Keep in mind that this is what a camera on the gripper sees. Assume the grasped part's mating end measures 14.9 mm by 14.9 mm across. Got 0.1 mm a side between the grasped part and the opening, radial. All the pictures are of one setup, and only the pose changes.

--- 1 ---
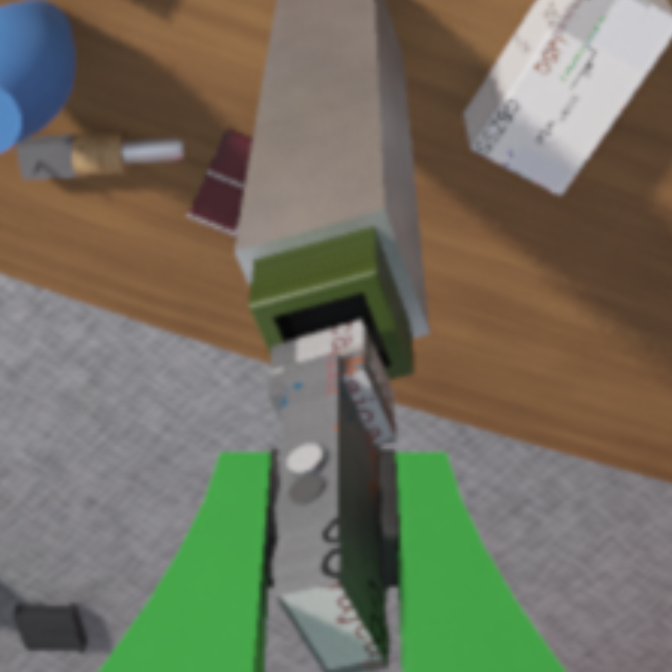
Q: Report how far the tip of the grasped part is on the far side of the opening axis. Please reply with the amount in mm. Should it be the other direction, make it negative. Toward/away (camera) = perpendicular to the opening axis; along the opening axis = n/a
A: 2.1
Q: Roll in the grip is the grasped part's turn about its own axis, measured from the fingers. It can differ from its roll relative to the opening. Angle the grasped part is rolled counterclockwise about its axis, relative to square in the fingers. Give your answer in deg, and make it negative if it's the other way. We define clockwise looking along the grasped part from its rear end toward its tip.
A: 20
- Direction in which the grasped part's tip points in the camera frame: [-0.01, -0.48, 0.88]
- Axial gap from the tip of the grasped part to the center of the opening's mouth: 3.9 mm

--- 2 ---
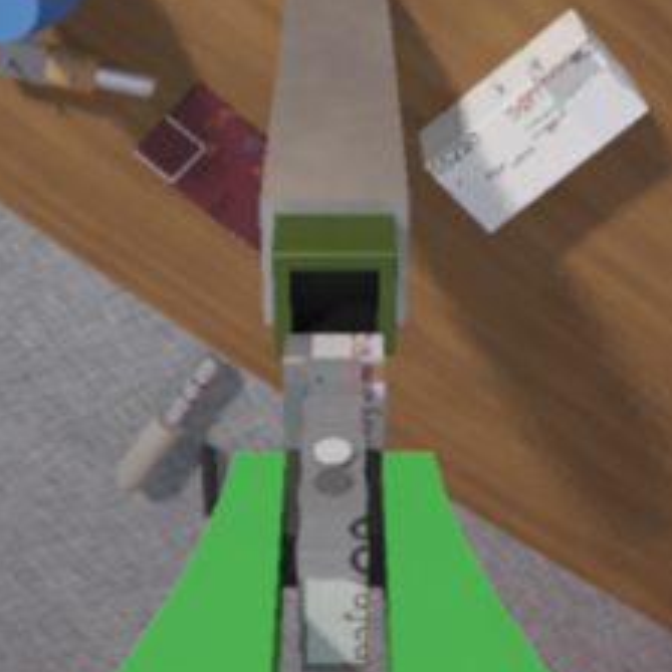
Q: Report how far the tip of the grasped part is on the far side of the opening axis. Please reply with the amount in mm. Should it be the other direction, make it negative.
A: 0.0
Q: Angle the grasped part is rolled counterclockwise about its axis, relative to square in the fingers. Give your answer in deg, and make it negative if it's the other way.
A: 0
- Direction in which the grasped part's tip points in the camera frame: [-0.01, -0.44, 0.90]
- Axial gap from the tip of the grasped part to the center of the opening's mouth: 18.3 mm

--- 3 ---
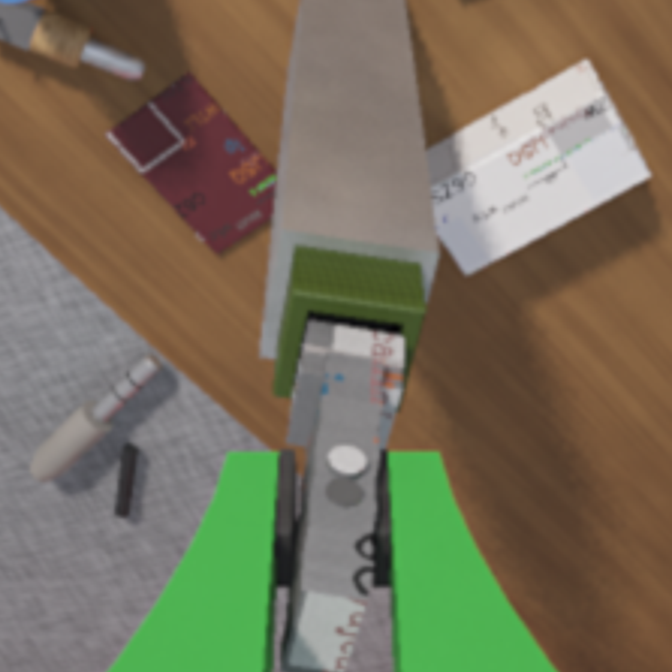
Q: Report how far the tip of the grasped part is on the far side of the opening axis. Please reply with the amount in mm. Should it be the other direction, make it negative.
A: -0.1
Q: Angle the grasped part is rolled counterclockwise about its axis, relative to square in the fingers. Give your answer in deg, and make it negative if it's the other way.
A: -10
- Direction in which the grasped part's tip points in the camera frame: [0.06, -0.51, 0.86]
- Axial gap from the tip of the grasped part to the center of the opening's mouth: 1.9 mm

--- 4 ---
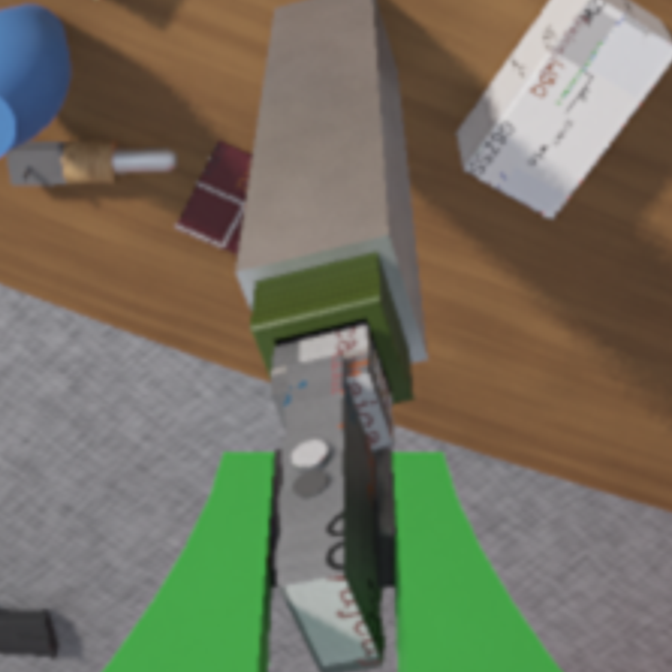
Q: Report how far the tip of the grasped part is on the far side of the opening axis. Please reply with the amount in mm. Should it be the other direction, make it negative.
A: 0.0
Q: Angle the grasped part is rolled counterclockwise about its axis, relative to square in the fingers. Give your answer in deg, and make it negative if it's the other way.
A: 16
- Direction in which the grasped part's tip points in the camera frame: [-0.01, -0.44, 0.90]
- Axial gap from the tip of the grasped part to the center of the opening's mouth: 1.3 mm

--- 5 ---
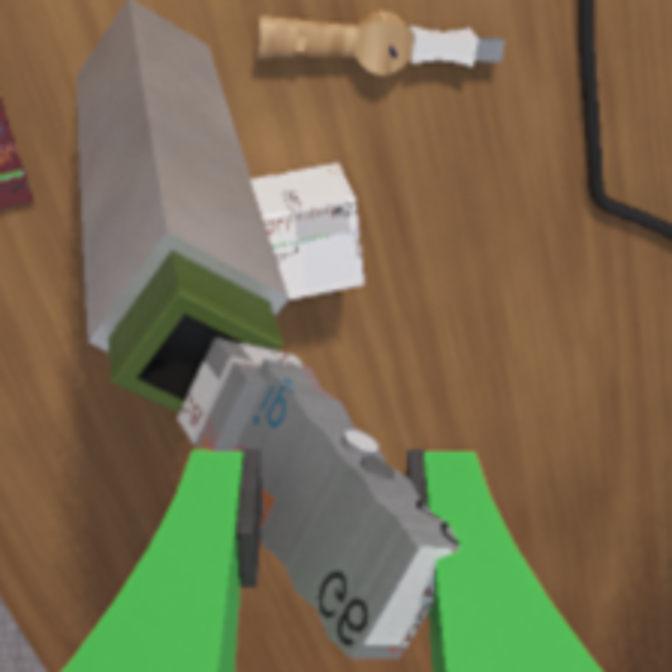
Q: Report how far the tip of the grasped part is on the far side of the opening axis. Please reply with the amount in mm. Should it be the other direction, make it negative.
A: -4.8
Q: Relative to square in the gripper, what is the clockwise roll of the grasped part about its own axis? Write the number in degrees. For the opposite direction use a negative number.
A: 29
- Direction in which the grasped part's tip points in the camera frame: [-0.47, -0.37, 0.80]
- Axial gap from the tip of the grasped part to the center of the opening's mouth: 14.0 mm

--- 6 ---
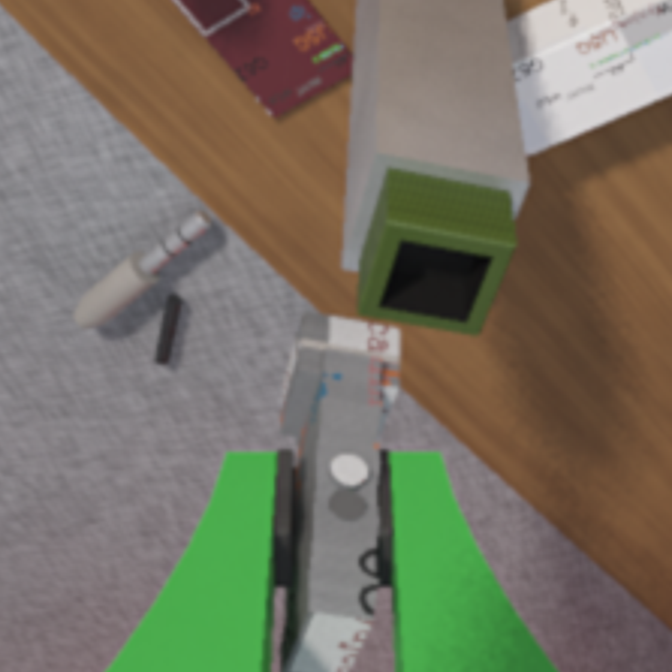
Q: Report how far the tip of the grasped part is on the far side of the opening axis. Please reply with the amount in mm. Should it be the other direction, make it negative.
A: 3.8
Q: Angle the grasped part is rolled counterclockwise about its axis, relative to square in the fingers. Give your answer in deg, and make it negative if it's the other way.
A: -13
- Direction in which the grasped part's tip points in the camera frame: [0.03, -0.59, 0.81]
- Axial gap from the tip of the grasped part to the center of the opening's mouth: 11.9 mm
